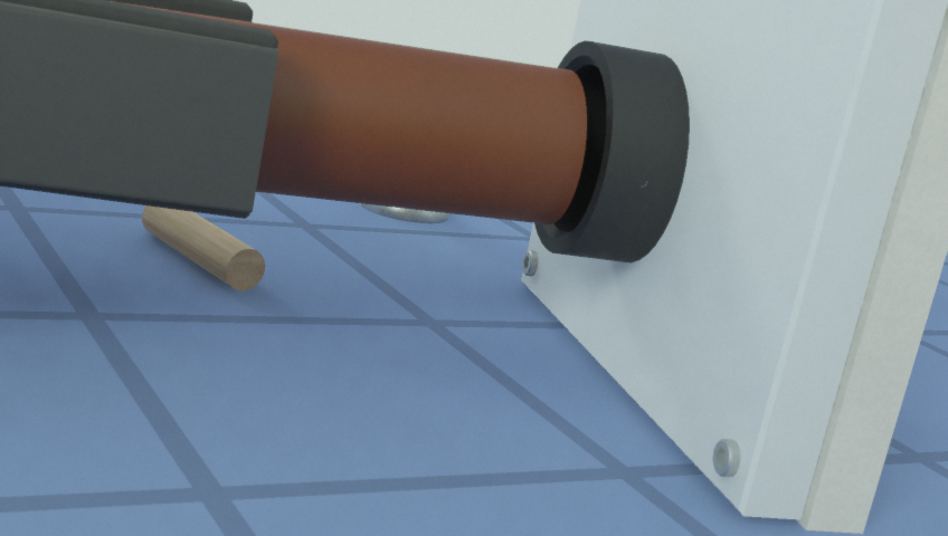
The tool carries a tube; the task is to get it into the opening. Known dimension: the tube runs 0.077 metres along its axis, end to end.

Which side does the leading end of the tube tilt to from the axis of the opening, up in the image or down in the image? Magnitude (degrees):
Up, 1°

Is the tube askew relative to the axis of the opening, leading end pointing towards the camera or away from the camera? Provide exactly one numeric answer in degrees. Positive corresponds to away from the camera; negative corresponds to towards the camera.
0

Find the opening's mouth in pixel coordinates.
(568, 147)

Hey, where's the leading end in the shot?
(556, 147)

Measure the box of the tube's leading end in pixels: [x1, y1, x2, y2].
[529, 69, 586, 223]

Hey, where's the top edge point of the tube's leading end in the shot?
(567, 69)

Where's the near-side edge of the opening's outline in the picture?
(600, 152)

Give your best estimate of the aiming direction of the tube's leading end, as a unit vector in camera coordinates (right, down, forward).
[0.95, 0.09, 0.29]

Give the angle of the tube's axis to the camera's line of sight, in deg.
70°

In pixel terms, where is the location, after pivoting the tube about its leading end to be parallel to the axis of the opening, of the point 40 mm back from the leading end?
(303, 109)

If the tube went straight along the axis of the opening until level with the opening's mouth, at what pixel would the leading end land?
(569, 149)
